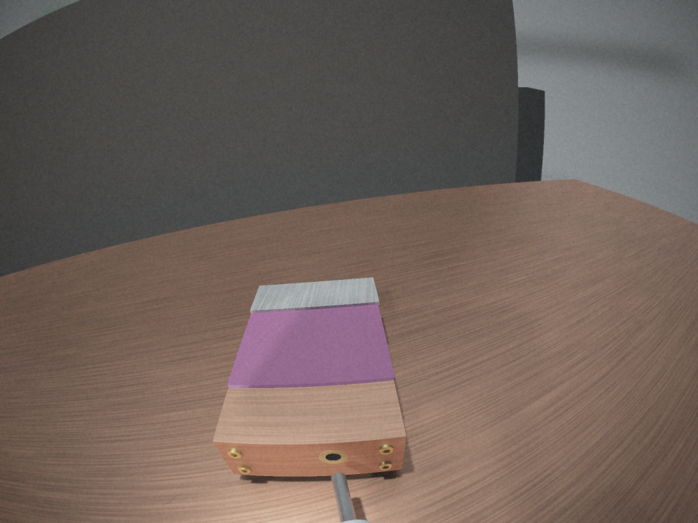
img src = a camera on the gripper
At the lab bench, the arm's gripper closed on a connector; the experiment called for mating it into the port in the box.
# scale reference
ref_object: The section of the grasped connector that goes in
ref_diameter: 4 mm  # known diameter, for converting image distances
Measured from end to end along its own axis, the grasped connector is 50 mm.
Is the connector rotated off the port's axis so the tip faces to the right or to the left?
left

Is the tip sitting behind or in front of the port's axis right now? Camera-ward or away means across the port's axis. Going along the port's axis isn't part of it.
in front

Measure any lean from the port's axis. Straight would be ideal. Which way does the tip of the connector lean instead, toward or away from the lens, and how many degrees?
Away from the lens, 9°

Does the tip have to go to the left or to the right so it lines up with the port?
left
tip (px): [338, 475]
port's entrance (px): [333, 457]
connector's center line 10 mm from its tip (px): [344, 504]
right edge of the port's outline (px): [341, 456]
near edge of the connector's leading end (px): [337, 472]
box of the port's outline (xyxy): [325, 453, 341, 460]
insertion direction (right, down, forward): [-0.05, -0.43, 0.90]
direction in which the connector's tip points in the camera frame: [-0.19, -0.27, 0.94]
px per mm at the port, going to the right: 3.4
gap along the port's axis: 0.007 m
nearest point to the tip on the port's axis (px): [333, 478]
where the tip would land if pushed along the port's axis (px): [337, 453]
